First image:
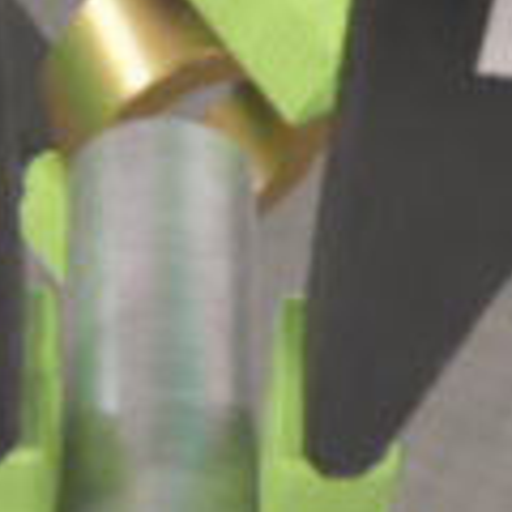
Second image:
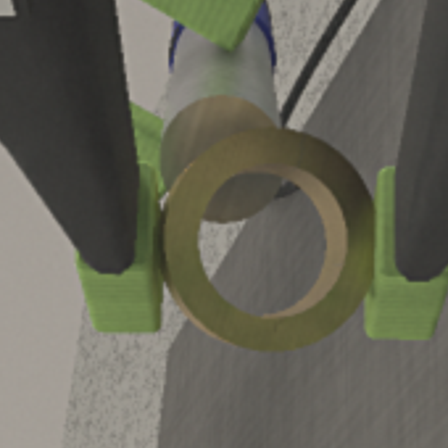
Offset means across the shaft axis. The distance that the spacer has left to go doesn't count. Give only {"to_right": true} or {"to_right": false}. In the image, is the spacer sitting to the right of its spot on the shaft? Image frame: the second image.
{"to_right": true}
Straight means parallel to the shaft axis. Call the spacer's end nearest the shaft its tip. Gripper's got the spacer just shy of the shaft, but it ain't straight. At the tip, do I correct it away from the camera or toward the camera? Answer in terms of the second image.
Toward
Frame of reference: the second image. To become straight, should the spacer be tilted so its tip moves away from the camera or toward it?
It should be tilted so its tip moves toward the camera.
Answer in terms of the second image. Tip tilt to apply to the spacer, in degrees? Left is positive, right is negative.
-8.6°
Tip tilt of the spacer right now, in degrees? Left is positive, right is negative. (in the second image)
+8.6°
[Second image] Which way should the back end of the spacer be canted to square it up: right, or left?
It should be canted left.
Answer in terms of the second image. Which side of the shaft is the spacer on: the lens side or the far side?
the far side
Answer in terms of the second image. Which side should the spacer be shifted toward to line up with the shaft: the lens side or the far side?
the lens side
